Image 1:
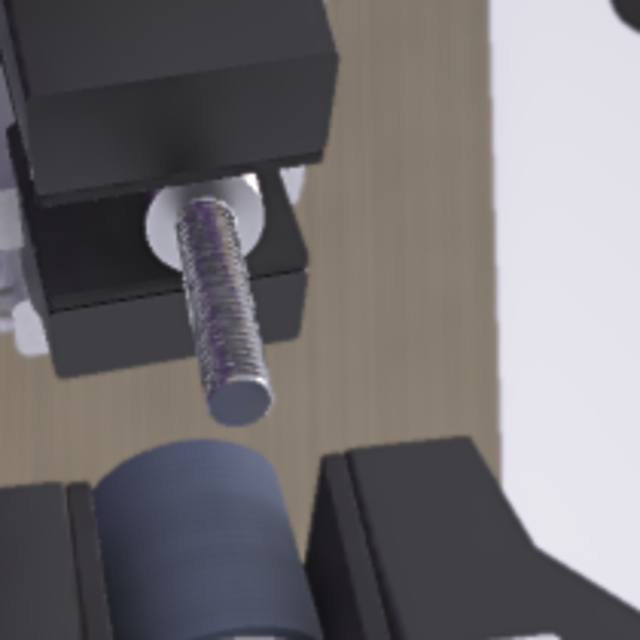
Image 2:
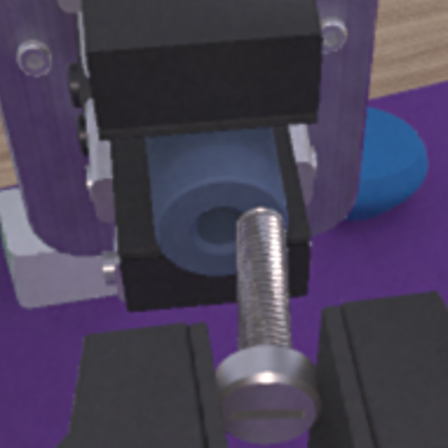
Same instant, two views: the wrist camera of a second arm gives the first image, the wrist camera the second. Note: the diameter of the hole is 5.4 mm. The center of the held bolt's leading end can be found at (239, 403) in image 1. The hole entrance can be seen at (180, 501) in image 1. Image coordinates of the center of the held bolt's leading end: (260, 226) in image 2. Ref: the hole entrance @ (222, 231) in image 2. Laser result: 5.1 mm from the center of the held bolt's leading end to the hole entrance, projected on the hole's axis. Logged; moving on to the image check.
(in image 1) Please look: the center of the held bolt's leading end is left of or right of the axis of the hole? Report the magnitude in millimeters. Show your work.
Tip at (239, 403), hole at (180, 501)
Gap along the axis ≈ 5.1 mm
Pushed straight in, it lands at (255, 459)
Its miss has a component of 83.2 px right
Scale that way ≈ 14.16 px/mm
Offset = 83.2 / 14.16 = 5.9 mm
So: Right, 5.9 mm

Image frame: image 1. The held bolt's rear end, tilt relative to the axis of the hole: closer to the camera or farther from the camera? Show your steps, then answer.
Tip at (239, 403)
20 mm back along its center line: (205, 226)
If it were straight, that would be at (185, 207)
The difference has a component of 22.1 px farther from the camera
At about 9.9 px/mm, that's 22.1 / 9.9 = 2.2 mm
Its rear end leans asin(2.2 / 20) = 6° that way, so its tip points closer to the camera
So: Farther

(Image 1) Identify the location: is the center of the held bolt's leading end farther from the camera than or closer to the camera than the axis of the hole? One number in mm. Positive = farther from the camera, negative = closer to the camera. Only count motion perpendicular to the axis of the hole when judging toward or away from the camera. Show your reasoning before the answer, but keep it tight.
Image 1: tip at (239, 403), hole at (180, 501)
Image 2: tip at (260, 226), hole at (222, 231)
Let g be the gap along the axis, d the offset away from image 1's camera, and s the offset to the right in image 1
s ≈ 5.9 mm
In image 1 it looks 5.6 mm out along the axis: 0.81 g - 0.58 d + 0.02 s = 5.6
In image 2 it looks 3.9 mm across the axis (right is positive): -0.97 d + 0.26 s = 3.9
Solving: g = 5.0 mm, d = -2.4 mm
So: -2.4

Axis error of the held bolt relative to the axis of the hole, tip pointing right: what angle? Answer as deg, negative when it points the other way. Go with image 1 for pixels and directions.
-4
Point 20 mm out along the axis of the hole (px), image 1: (130, 297)
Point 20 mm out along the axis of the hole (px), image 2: (243, 383)
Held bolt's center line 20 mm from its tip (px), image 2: (266, 379)
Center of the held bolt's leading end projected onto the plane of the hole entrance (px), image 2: (254, 189)

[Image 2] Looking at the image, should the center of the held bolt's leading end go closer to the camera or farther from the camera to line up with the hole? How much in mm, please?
Farther, 5.0 mm

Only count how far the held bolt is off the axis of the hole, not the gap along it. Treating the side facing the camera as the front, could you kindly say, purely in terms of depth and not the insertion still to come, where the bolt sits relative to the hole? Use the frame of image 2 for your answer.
In front of it
